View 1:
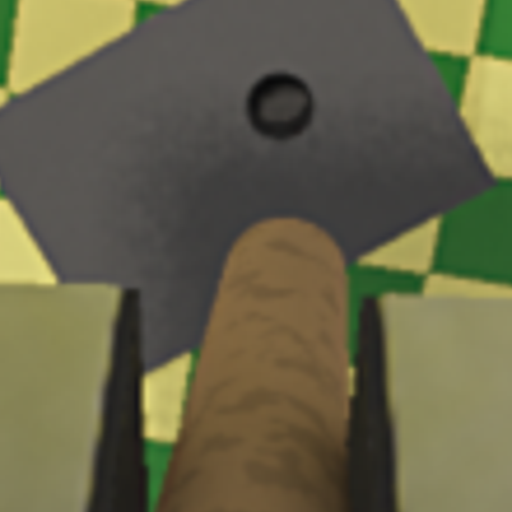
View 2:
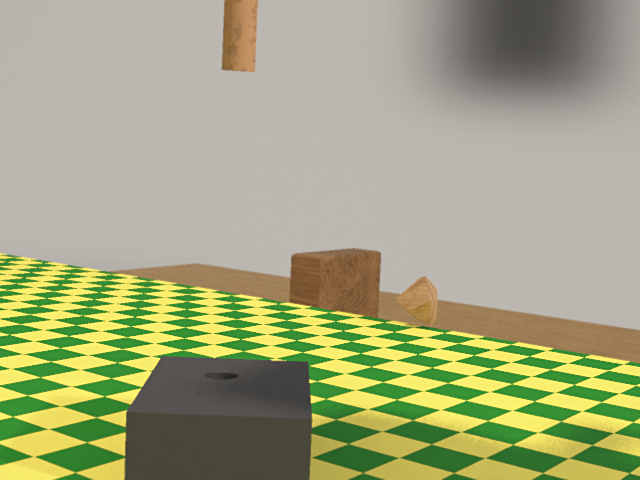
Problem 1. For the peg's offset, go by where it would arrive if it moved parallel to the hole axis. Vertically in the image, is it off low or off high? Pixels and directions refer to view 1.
Low
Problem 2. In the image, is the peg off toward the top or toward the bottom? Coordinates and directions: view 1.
Bottom
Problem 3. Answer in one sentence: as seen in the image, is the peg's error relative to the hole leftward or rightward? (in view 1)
Its error is leftward.
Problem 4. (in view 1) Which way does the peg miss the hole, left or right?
left
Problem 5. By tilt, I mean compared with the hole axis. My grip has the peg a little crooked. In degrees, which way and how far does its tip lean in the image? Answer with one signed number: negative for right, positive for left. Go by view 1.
-3°
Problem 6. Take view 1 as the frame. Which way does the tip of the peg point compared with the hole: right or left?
Right
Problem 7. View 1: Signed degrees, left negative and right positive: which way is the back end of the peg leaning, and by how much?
-3°
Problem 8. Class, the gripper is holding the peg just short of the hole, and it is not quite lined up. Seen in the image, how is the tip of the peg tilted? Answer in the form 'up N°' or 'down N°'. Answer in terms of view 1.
up 2°
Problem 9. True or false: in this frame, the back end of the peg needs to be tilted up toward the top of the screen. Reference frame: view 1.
True
